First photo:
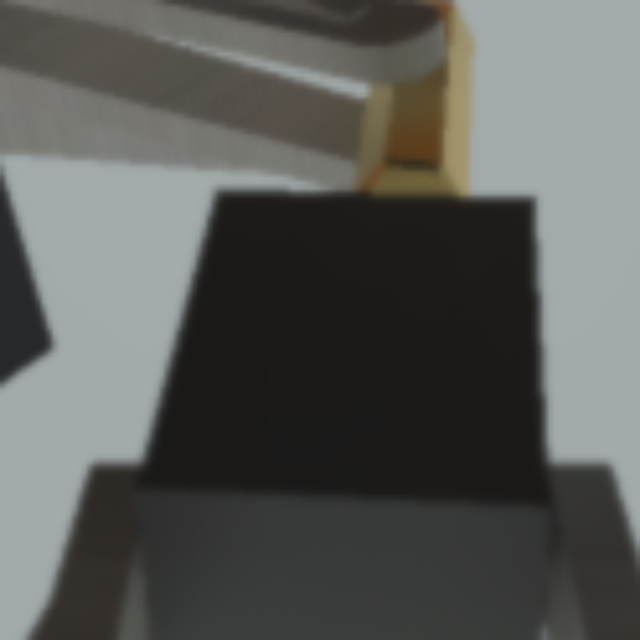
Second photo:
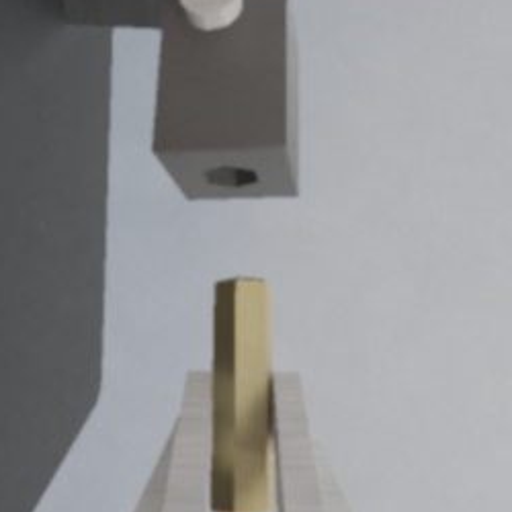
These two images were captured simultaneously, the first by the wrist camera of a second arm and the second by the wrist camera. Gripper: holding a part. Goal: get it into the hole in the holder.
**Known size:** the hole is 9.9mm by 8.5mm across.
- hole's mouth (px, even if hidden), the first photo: (375, 311)
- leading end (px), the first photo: (409, 207)
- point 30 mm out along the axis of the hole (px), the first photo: (396, 102)
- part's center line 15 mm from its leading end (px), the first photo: (418, 117)
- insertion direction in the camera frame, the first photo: [-0.07, 0.44, -0.90]
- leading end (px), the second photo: (243, 282)
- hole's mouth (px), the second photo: (230, 177)
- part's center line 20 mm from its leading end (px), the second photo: (242, 419)
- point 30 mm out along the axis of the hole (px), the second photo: (224, 368)
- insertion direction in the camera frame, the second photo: [0.03, -0.94, 0.34]
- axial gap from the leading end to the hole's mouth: 16.9 mm
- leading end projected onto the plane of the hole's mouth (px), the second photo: (246, 180)
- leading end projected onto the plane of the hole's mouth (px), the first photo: (399, 338)

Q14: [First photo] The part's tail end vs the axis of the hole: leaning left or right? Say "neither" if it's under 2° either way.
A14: neither

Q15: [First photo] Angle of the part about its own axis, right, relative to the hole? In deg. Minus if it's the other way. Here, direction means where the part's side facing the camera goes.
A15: 4

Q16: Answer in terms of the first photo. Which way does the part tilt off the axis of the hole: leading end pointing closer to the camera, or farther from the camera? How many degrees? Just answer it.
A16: 1° closer

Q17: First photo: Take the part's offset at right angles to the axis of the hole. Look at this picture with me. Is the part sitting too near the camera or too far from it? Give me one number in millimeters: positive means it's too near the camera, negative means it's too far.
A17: -2.1 mm
